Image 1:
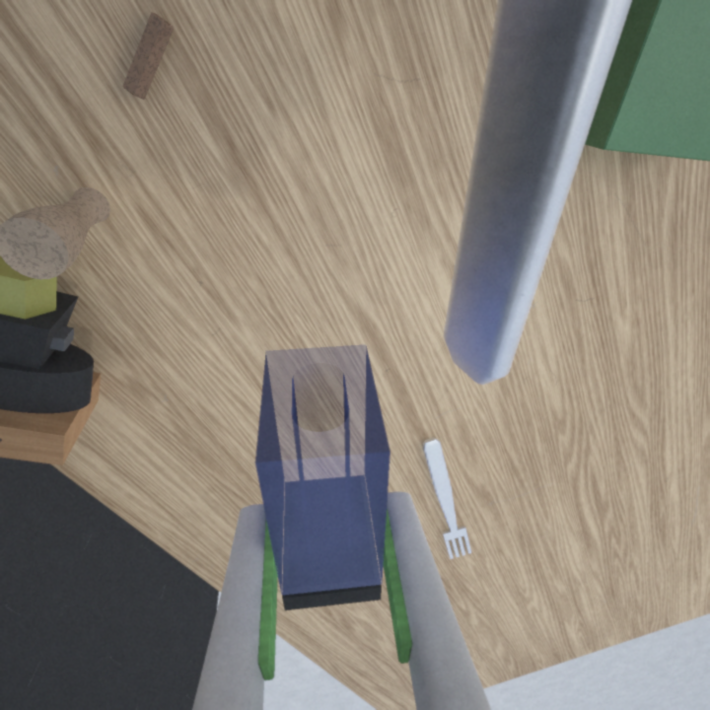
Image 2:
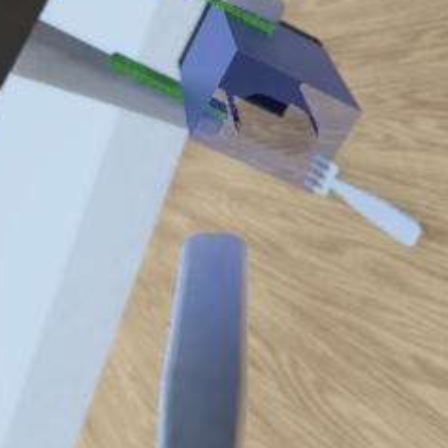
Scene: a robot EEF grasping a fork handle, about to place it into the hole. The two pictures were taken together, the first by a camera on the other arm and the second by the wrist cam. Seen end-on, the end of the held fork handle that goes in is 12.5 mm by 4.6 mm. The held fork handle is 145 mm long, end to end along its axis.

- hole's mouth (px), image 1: [319, 394]
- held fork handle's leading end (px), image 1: [470, 368]
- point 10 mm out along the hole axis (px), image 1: [316, 342]
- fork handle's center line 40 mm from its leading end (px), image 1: [538, 87]
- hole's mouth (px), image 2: [276, 125]
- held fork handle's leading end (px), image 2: [216, 239]
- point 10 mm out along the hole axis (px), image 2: [284, 148]
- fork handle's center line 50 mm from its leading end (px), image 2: [205, 384]
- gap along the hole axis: 3.1 mm
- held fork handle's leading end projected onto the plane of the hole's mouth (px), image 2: [215, 231]
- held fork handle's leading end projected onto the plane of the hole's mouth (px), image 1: [468, 383]
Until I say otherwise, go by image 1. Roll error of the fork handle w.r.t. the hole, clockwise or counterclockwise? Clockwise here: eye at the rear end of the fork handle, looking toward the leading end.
counterclockwise
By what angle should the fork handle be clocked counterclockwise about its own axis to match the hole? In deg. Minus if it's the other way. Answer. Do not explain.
-26
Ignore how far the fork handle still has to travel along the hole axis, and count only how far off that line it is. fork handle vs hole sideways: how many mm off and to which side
24.0 mm, right
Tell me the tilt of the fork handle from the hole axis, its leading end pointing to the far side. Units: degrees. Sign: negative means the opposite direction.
+9
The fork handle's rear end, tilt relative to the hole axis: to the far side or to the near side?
near side
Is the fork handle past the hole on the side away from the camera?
Yes
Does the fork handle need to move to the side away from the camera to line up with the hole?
No
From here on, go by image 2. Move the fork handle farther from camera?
No
